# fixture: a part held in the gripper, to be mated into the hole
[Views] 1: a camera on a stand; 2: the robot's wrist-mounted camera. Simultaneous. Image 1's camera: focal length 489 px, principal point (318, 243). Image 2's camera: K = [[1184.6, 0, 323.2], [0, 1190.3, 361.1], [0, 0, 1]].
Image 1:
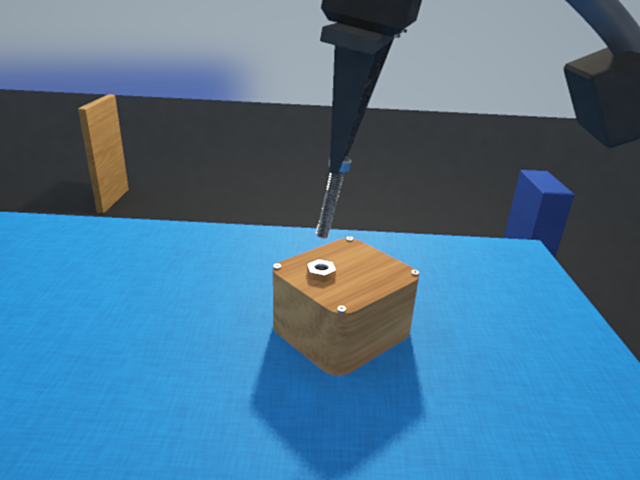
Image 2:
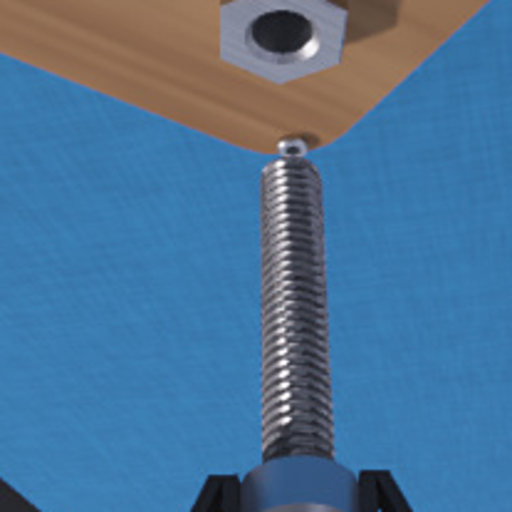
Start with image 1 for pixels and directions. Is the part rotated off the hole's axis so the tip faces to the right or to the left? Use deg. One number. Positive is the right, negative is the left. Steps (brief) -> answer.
Tip at (322, 235)
30 mm back along its center line: (332, 192)
If it were straight, that would be at (324, 190)
The difference has a component of 8.3 px to the right
At about 1.69 px/mm, that's 8.3 / 1.69 = 4.9 mm
Its rear end leans asin(4.9 / 30) = 9° that way, so its tip points to the left
=> -9
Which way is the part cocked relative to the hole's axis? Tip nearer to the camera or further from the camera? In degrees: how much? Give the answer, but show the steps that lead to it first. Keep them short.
If it were straight, the part would be seen about 64° from end-on
It's seen about 61° from end-on
Its rear end leans 64 - 61 = 3° nearer to the camera, so its tip points further from the camera
=> 3 degrees further
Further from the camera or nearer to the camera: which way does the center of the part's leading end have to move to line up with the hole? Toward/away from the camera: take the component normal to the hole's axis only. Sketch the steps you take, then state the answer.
Image 1: tip at (322, 235), hole at (321, 266)
Image 2: tip at (291, 177), hole at (282, 37)
Let g be the gap along the axis, d the offset away from image 1's camera, and s the offset to the right in image 1
s ≈ -0.7 mm
In image 1 it looks 19.3 mm out along the axis: 0.86 g + 0.5 d = 19.3
In image 2 it looks 0.8 mm across the axis (right is positive): -0.97 d - 0.23 s = 0.8
Solving: g = 22.8 mm, d = -0.7 mm
=> further
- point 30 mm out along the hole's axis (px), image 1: (323, 224)
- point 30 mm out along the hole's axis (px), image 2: (285, 223)
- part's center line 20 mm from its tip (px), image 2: (294, 298)
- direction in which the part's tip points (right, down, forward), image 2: [-0.04, -0.79, 0.61]
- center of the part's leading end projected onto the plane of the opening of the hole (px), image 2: (288, 40)
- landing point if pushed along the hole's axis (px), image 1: (320, 267)
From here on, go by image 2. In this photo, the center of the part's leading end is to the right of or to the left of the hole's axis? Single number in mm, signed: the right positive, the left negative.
0.8
